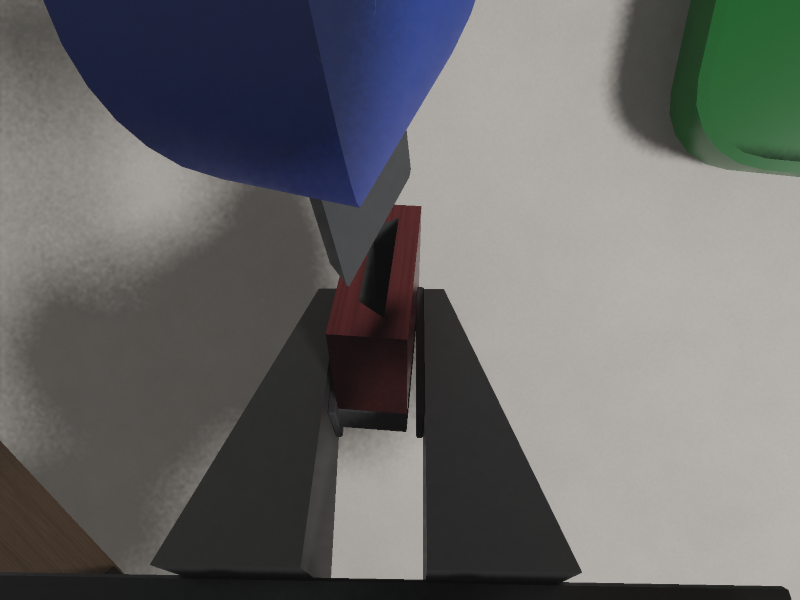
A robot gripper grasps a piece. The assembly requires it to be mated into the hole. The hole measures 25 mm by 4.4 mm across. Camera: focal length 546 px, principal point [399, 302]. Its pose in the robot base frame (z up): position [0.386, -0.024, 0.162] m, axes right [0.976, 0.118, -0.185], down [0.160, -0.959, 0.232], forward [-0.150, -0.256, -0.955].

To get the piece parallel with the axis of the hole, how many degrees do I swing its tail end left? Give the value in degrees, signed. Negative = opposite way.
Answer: -6
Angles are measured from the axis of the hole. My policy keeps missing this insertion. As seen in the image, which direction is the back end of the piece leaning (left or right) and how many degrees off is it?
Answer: Left, 6 degrees
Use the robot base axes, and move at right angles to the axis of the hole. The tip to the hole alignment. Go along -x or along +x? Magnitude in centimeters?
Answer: 0.0 cm
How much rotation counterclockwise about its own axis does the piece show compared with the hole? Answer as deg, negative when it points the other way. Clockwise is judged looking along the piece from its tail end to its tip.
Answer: -17
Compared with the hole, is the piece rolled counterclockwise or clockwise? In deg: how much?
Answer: clockwise, 17 deg
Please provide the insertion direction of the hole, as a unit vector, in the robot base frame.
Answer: [0.00, -0.85, -0.53]
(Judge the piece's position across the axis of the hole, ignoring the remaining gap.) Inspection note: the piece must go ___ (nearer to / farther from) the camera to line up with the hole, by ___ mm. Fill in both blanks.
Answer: Farther from, 5 mm
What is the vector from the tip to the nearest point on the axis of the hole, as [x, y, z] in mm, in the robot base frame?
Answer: [-0.2, 2.7, -4.2]
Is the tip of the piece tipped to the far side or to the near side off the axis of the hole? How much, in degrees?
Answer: far side, 7 deg
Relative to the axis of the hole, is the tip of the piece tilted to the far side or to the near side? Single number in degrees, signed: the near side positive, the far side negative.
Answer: -7
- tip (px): [370, 225]
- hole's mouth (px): [379, 262]
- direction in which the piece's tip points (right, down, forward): [0.10, 0.59, 0.80]
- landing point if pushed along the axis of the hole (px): [373, 282]
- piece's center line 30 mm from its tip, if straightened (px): [358, 3]
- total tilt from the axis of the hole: 9 deg
